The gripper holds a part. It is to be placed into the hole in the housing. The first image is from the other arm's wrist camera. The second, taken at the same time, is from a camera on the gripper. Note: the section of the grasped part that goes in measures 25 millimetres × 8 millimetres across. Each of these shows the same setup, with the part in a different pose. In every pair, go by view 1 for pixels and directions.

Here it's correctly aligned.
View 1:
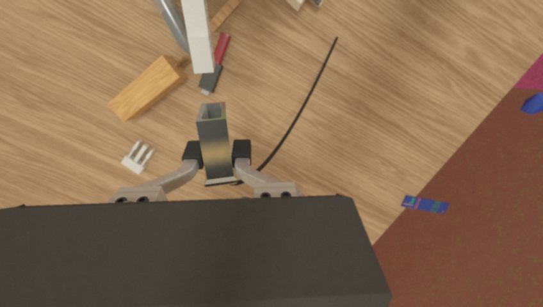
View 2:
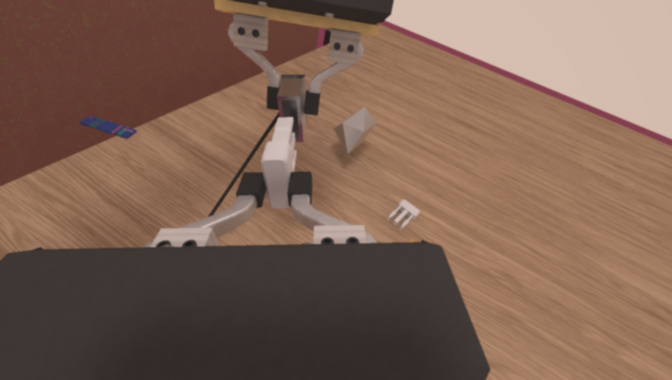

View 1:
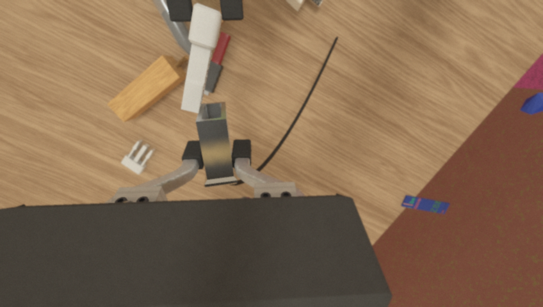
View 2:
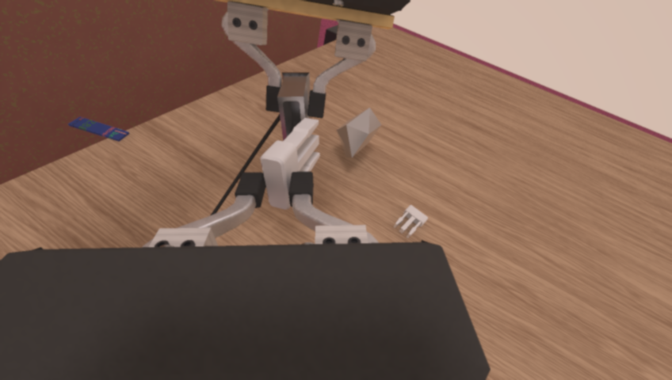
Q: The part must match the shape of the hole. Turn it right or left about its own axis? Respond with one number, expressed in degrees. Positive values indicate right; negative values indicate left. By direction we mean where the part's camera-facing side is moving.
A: 0
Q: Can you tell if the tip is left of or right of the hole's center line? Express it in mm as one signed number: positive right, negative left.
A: -9.0
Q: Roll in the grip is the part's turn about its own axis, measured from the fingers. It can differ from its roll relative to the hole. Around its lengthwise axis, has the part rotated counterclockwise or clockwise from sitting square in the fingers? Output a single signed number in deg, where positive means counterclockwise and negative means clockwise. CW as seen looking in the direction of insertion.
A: 0
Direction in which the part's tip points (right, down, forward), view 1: [-0.31, 0.87, 0.38]

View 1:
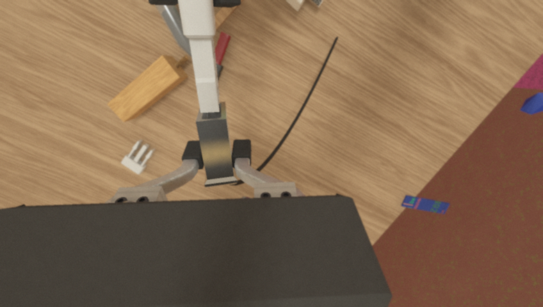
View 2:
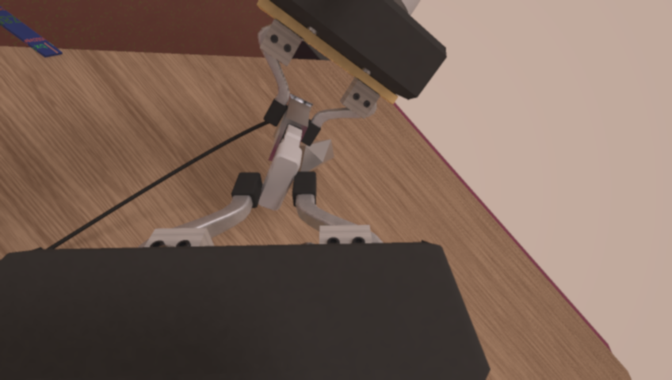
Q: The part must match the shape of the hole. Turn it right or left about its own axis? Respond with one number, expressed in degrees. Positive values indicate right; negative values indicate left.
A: 0
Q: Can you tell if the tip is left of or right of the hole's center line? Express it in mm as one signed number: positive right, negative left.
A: -0.2
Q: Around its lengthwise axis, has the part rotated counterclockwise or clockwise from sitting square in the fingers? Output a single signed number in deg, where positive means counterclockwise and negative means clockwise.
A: -27
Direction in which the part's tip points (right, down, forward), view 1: [-0.02, 0.85, 0.53]

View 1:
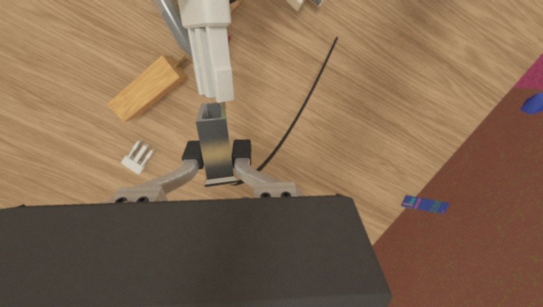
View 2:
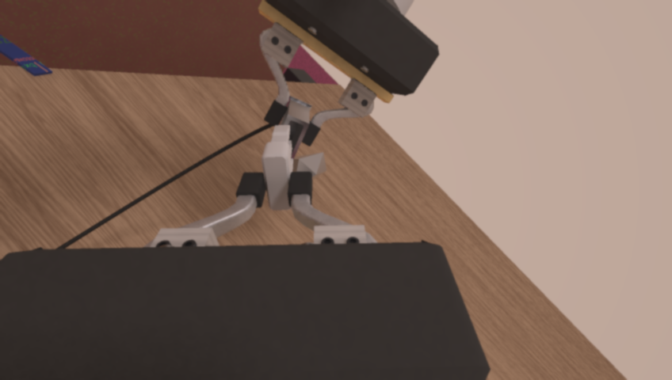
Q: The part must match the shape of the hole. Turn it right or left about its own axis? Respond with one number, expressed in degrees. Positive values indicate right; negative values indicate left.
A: -26
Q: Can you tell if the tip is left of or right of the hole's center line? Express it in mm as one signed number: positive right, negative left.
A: 2.6
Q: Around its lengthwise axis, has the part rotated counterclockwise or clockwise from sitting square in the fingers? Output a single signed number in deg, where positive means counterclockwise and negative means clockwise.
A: 0
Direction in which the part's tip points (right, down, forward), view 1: [0.03, 0.88, 0.46]

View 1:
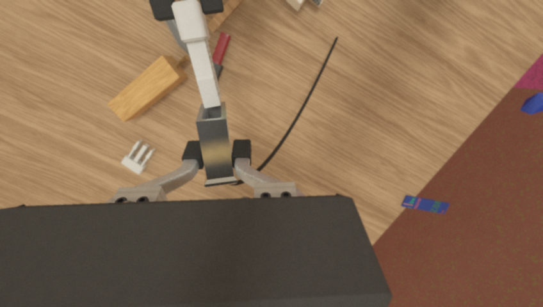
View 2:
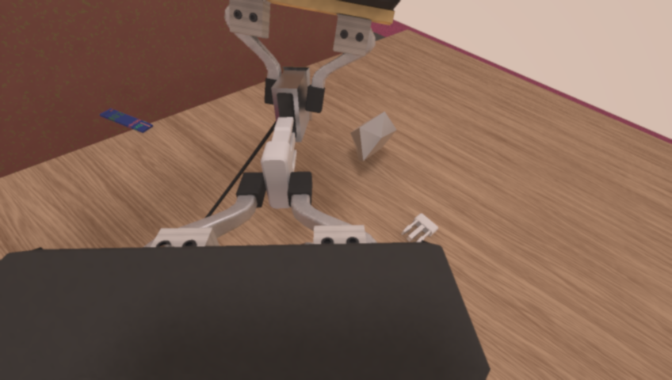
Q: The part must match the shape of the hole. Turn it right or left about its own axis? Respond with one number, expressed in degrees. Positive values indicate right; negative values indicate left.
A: 0
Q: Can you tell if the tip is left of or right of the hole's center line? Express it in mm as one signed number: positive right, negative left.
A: 1.3
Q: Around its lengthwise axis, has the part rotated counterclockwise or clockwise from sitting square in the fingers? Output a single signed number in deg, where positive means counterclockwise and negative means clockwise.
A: 0
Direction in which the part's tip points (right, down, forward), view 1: [0.14, 0.88, 0.46]
